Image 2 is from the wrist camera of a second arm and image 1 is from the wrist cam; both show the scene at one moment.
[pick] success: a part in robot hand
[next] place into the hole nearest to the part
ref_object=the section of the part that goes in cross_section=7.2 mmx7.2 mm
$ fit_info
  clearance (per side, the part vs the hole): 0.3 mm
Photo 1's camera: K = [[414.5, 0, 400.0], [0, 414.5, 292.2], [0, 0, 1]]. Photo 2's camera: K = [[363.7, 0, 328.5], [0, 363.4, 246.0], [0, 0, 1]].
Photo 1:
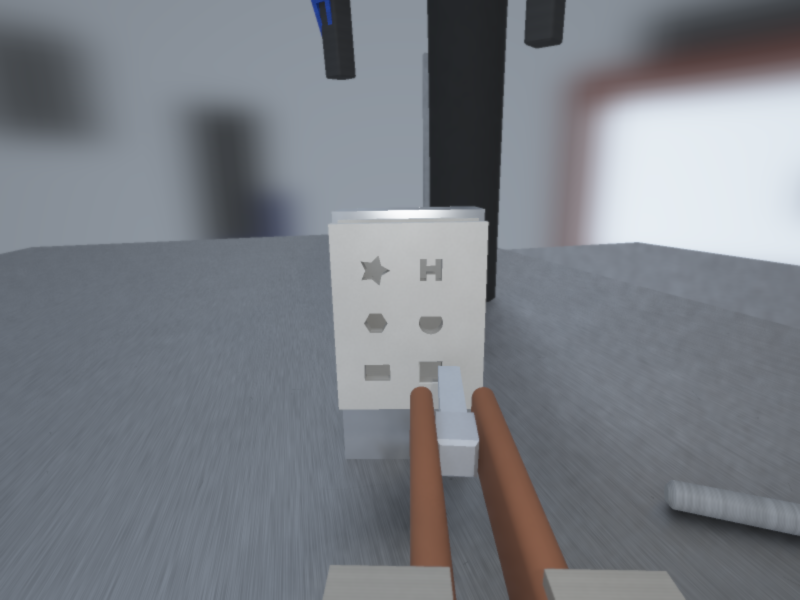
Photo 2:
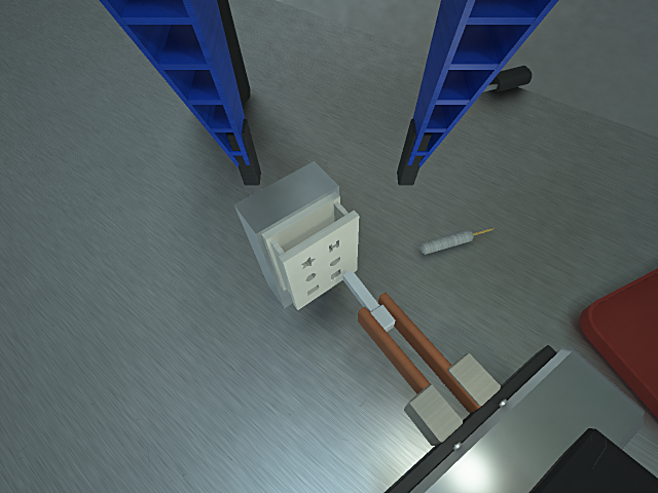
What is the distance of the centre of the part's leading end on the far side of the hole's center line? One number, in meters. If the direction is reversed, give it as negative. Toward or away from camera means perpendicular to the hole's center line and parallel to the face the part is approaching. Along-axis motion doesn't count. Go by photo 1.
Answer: -0.0002
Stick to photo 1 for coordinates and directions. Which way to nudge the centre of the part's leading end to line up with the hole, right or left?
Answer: left
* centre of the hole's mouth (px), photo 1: [430, 372]
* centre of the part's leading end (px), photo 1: [448, 375]
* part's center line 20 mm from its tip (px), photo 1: [451, 405]
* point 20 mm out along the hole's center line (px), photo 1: [434, 400]
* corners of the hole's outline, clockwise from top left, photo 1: [419, 362], [442, 362], [441, 382], [419, 382]
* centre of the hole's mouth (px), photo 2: [336, 274]
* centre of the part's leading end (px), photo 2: [347, 274]
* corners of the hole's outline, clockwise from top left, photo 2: [331, 275], [340, 269], [340, 274], [331, 280]
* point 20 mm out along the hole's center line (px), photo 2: [353, 296]
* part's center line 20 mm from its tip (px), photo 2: [364, 297]
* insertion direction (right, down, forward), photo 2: [-0.58, -0.67, 0.45]
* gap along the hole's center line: 0.0051 m
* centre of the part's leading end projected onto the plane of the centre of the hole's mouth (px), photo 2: [342, 269]
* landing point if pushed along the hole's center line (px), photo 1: [447, 369]
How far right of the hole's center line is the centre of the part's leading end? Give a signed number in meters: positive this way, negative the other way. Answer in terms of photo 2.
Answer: 0.0059
